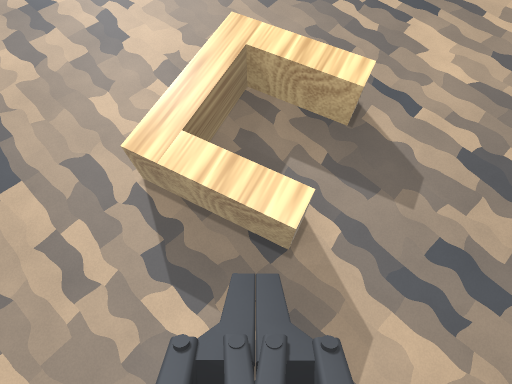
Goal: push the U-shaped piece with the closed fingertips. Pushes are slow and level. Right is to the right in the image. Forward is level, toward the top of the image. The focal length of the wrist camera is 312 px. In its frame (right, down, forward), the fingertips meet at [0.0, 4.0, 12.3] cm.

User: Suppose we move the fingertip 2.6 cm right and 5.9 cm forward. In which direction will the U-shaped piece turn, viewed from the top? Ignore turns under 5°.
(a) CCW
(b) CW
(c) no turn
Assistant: a

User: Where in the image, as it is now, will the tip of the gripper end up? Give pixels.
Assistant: [310, 164]
